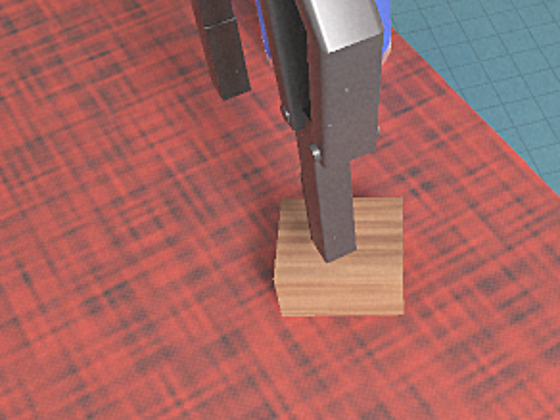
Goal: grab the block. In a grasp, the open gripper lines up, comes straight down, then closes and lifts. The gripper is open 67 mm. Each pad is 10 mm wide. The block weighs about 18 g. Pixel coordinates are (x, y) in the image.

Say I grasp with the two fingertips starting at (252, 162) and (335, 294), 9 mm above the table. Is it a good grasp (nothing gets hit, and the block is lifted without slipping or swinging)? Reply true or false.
false
